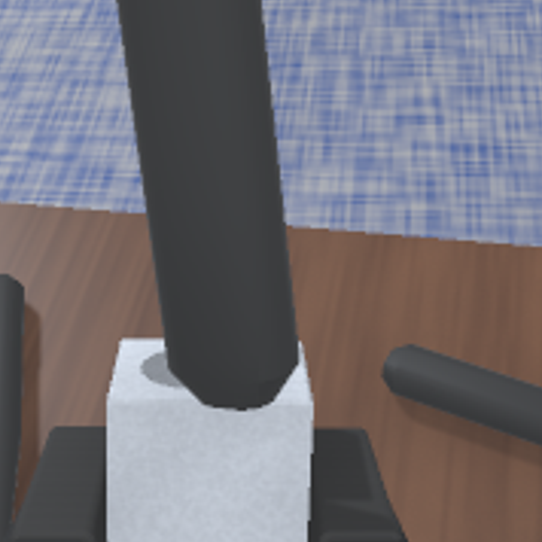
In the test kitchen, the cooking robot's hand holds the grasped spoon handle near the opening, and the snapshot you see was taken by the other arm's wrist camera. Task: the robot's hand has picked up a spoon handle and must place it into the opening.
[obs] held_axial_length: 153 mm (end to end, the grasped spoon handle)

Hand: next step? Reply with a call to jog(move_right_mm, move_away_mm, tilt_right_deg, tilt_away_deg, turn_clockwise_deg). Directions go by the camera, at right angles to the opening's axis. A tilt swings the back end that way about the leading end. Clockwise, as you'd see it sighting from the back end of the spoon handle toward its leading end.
jog(-3.1, 12.0, 8, 0, -29)
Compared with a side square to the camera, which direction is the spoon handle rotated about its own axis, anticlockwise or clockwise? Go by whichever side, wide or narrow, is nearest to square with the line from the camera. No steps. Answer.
Clockwise
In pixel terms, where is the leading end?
(238, 396)
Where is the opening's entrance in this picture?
(211, 367)
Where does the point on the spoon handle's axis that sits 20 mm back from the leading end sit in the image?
(215, 217)
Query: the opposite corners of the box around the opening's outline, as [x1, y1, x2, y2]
[141, 347, 281, 389]
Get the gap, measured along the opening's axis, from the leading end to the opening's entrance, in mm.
2
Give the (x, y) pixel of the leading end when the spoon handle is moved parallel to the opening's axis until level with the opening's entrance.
(237, 412)
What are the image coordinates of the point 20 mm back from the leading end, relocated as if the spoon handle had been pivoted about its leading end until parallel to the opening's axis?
(242, 216)
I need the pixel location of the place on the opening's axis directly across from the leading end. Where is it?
(211, 353)
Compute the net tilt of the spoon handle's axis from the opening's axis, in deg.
8
